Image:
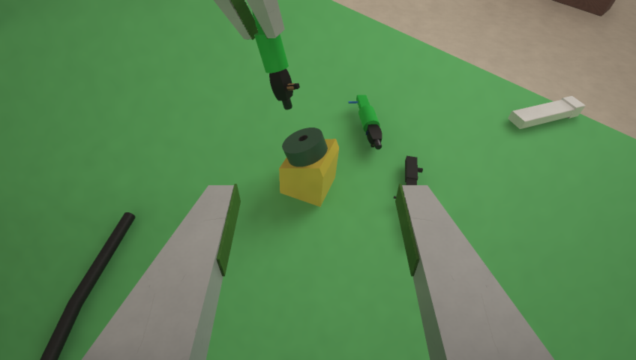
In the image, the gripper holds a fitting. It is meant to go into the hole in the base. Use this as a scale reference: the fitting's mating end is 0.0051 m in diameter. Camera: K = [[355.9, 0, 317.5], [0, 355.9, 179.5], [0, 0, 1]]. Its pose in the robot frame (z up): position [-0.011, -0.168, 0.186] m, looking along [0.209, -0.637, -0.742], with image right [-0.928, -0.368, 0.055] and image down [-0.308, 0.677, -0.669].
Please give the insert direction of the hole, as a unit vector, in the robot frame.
[-0.40, 0.00, -0.92]
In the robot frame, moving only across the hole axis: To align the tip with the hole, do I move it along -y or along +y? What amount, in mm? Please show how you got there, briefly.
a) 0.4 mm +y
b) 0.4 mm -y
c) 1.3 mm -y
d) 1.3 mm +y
Move right ≈ 1.0 mm, along [-0.73, -0.60, 0.32]
Move farther from the camera ≈ 0.9 mm, along [0.55, -0.80, -0.24]
y: 1.0 × -0.6 + 0.9 × -0.8 = -1.3 mm
Answer: c
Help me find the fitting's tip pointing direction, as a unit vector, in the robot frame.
[-0.35, 0.14, -0.92]
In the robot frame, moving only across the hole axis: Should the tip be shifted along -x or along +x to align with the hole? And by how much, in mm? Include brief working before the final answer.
Move right ≈ 1.0 mm, along [-0.73, -0.60, 0.32]
Move farther from the camera ≈ 0.9 mm, along [0.55, -0.80, -0.24]
x: 1.0 × -0.73 + 0.9 × 0.55 = -0.2 mm
Answer: 0.2 mm -x
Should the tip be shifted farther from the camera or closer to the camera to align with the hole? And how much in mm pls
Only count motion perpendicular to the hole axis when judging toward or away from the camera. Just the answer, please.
0.9 mm farther
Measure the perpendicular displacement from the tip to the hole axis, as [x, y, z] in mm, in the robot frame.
[-0.3, -1.3, 0.1]
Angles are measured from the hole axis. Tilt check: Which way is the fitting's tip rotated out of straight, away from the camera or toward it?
The tip is rotated 5° toward the camera.
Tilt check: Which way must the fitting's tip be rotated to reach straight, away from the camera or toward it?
The tip must be rotated 5° away from the camera.
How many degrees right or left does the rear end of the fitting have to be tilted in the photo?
7° left.
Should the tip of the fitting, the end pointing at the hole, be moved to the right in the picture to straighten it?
Yes
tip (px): (288, 108)
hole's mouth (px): (303, 138)
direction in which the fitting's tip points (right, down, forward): [0.23, 0.82, 0.52]
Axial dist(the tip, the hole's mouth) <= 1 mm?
no
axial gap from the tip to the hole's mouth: 22.3 mm
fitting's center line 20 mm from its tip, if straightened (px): (275, 76)
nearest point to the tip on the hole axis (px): (289, 107)
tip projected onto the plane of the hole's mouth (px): (301, 139)
